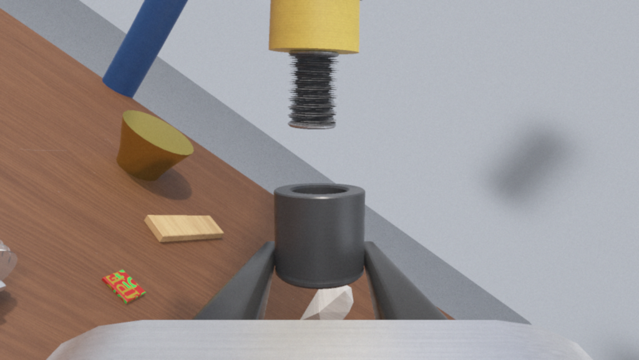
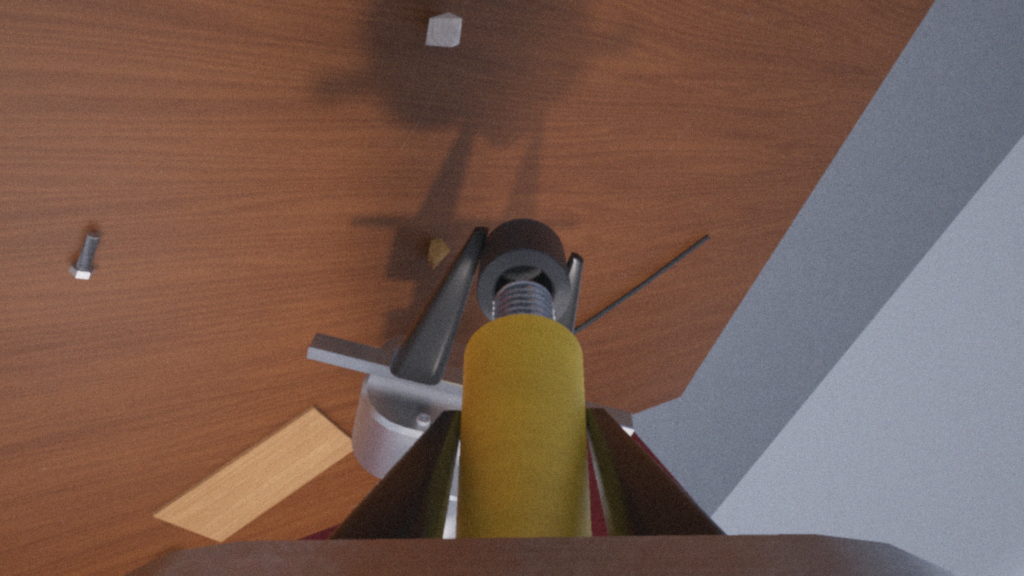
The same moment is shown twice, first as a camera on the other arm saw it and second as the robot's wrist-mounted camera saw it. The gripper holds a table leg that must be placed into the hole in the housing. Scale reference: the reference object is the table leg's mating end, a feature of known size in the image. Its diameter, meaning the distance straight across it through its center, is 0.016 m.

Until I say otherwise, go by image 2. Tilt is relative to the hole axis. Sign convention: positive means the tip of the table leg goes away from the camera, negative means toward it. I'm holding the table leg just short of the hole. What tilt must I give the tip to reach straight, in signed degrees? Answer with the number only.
8
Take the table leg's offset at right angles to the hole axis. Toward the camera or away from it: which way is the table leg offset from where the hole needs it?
Toward
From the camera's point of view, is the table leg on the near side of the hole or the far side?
The near side.
